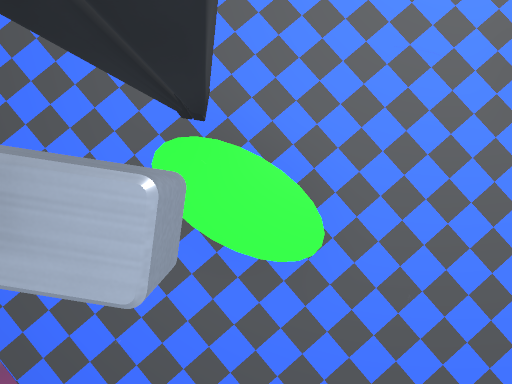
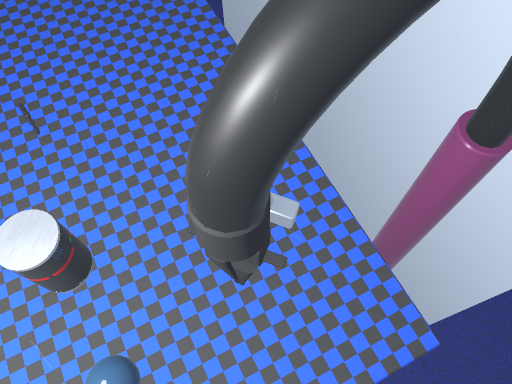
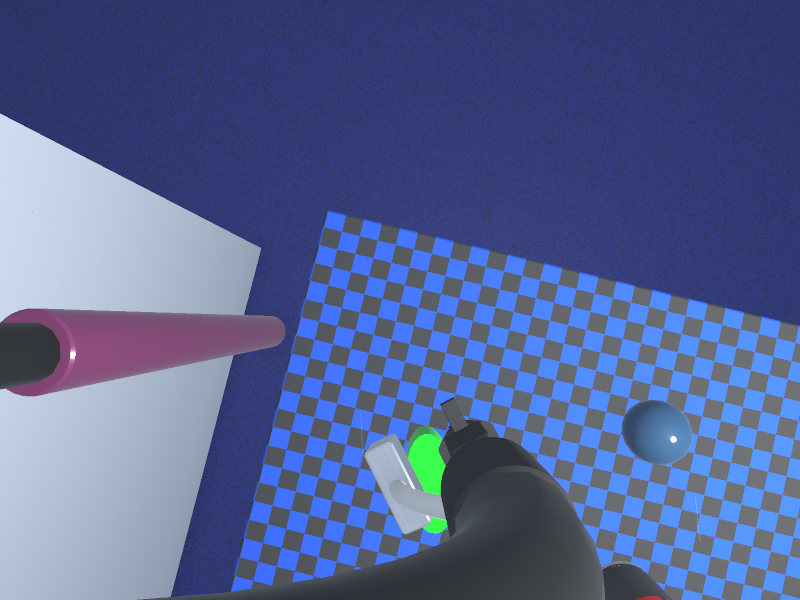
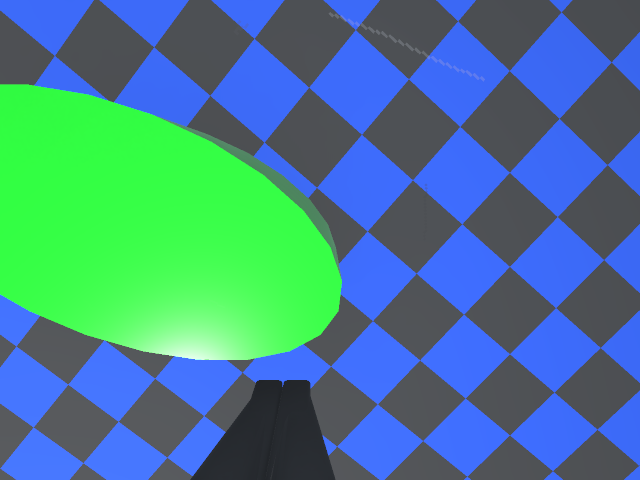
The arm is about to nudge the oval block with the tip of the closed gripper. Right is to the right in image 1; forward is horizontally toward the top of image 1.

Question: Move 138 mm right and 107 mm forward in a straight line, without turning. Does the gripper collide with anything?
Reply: No.
